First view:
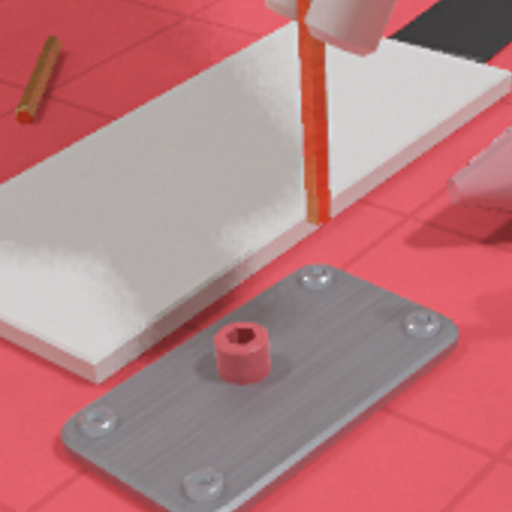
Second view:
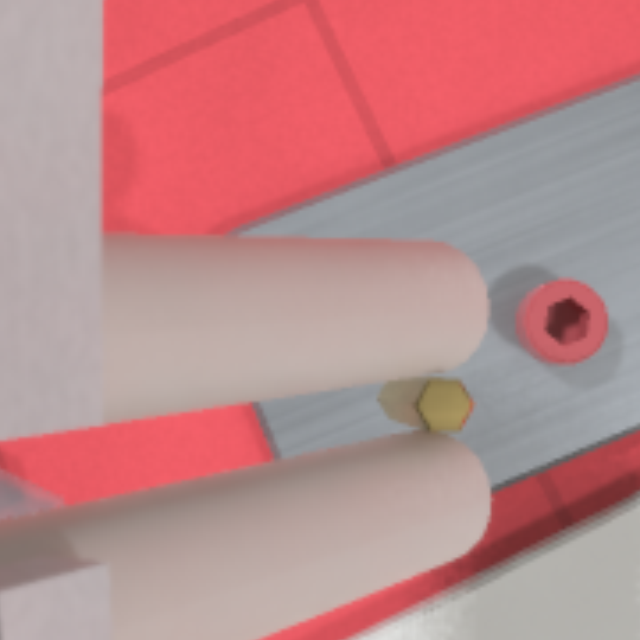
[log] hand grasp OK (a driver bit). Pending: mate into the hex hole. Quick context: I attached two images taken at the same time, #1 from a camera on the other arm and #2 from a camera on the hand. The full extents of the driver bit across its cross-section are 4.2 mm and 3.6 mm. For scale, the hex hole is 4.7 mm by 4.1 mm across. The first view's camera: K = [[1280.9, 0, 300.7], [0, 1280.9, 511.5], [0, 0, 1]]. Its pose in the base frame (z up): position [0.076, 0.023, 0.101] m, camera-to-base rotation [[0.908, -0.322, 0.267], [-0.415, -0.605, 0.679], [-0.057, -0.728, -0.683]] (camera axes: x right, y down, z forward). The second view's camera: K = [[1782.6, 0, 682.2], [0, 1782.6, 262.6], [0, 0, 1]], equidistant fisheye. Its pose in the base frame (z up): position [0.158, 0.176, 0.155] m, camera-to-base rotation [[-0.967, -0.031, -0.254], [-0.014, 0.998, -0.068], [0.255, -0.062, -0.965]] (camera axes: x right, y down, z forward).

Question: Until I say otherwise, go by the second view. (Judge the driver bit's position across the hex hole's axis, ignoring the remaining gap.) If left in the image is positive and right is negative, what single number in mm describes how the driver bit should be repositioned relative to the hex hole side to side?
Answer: -17 mm

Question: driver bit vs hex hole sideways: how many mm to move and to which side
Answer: 17 mm, right

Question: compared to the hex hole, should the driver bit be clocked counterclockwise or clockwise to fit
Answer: counterclockwise

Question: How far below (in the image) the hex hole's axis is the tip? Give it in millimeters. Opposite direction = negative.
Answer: 7

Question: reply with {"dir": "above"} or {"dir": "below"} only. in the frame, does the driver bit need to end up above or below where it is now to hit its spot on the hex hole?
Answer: {"dir": "above"}

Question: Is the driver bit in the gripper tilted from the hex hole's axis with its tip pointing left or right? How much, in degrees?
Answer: Right, 1°
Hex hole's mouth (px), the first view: (241, 336)
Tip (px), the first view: (318, 219)
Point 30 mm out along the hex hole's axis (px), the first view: (220, 147)
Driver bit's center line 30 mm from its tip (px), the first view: (311, 18)
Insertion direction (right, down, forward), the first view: [0.06, 0.73, 0.68]
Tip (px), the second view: (400, 398)
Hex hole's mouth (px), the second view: (567, 321)
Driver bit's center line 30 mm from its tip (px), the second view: (436, 404)
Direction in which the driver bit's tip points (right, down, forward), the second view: [-0.24, 0.06, 0.97]
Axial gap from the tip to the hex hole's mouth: 11 mm
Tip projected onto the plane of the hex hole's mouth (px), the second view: (388, 396)
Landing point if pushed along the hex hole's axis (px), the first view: (322, 281)
